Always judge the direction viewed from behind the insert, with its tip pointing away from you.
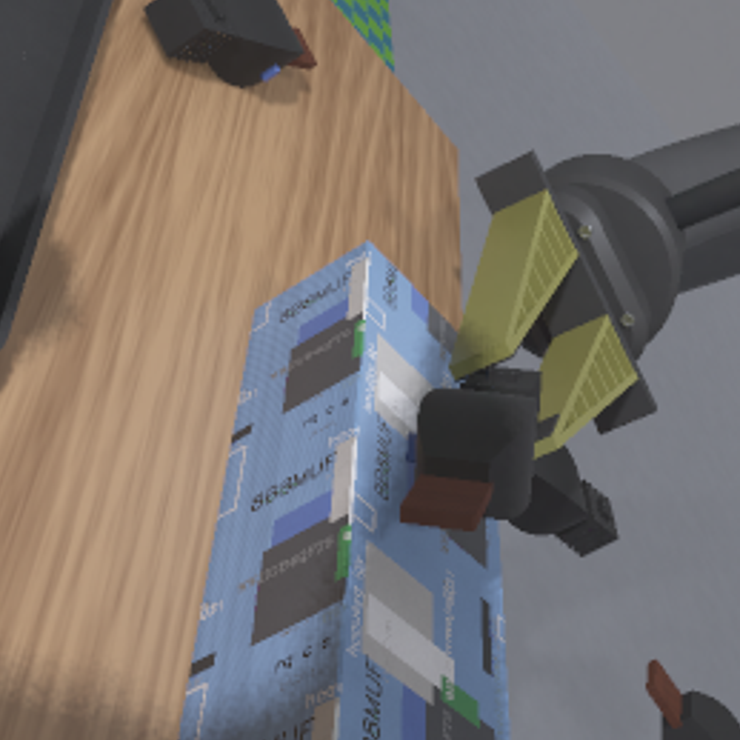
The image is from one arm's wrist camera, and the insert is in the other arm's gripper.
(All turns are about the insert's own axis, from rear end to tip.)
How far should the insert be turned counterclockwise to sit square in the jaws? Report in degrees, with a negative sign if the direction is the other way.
-30
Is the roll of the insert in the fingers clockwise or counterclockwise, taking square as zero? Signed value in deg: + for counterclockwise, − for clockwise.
+30
